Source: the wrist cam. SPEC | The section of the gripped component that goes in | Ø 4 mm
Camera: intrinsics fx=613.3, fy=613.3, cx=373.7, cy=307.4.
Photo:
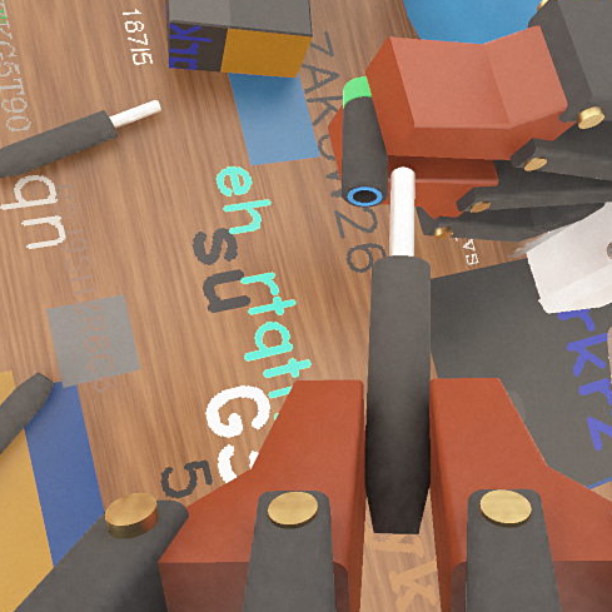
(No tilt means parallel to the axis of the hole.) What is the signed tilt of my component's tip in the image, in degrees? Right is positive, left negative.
2°
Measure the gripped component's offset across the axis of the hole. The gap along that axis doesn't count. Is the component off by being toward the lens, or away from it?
Toward the lens, 8 mm.
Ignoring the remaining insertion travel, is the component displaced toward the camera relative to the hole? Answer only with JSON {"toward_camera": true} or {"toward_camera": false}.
{"toward_camera": true}
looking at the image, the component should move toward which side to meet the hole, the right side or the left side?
the left side
